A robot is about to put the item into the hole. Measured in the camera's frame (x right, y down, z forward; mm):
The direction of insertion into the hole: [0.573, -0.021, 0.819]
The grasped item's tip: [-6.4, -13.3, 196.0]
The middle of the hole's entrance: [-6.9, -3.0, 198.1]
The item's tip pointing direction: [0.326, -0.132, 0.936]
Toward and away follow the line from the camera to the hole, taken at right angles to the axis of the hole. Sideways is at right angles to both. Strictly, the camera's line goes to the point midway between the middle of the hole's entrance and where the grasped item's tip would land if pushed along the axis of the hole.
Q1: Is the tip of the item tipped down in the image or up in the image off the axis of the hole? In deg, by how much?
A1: Up, 6°
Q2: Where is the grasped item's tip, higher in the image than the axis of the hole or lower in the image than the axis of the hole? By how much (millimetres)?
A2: Higher, 10.4 mm
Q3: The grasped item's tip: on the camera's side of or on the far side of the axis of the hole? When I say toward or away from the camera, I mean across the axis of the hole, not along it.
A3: Camera's side
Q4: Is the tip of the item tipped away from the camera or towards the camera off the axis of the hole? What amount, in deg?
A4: Away, 16°
